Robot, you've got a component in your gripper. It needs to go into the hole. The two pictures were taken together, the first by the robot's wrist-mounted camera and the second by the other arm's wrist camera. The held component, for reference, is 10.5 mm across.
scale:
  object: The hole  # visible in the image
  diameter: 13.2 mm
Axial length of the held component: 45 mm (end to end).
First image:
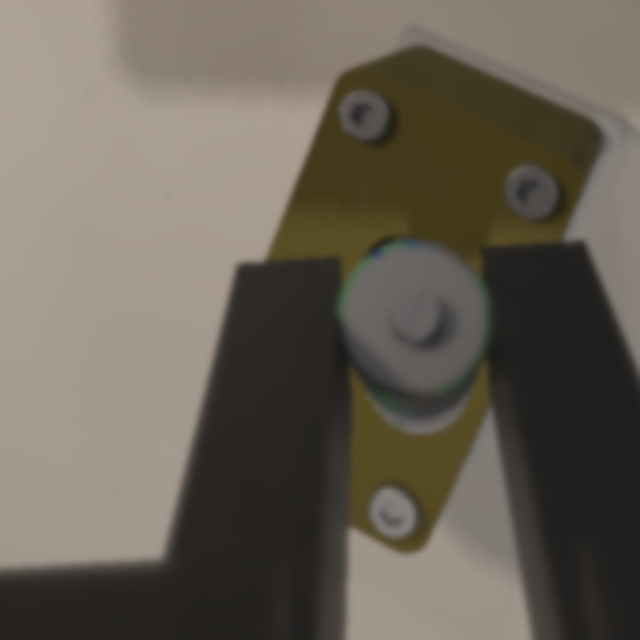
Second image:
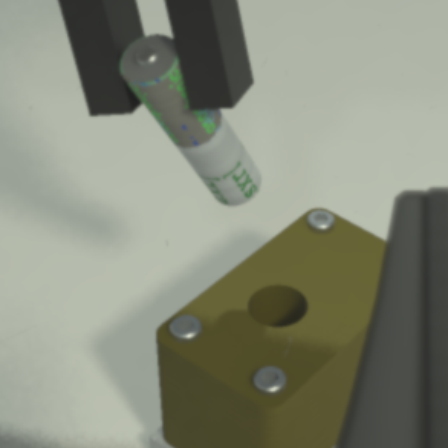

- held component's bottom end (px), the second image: (237, 184)

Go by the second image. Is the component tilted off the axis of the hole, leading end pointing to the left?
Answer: no

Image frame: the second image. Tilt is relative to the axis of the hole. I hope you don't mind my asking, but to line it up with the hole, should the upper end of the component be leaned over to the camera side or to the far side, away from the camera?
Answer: Far side

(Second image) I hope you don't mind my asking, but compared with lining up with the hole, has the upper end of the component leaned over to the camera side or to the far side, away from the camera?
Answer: Camera side
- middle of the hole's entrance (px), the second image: (278, 305)
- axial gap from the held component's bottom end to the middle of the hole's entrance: 31.8 mm
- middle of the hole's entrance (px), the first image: (406, 284)
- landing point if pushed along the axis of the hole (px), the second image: (237, 297)
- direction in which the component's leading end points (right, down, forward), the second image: [0.17, 0.47, 0.86]
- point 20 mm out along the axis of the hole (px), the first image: (363, 333)

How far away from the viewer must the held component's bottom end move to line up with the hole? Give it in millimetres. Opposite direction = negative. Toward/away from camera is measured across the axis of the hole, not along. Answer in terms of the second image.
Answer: -2.7
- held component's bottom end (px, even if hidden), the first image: (419, 378)
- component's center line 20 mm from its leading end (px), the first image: (417, 356)
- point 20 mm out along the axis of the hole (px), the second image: (280, 237)
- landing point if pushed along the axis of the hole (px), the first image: (477, 289)
